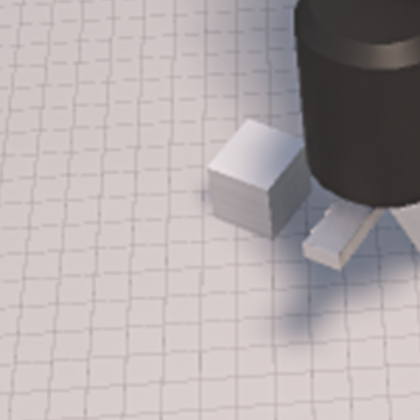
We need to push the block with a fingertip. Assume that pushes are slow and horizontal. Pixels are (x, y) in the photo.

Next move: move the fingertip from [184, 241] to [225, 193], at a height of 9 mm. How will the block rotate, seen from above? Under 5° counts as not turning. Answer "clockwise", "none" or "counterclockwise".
clockwise
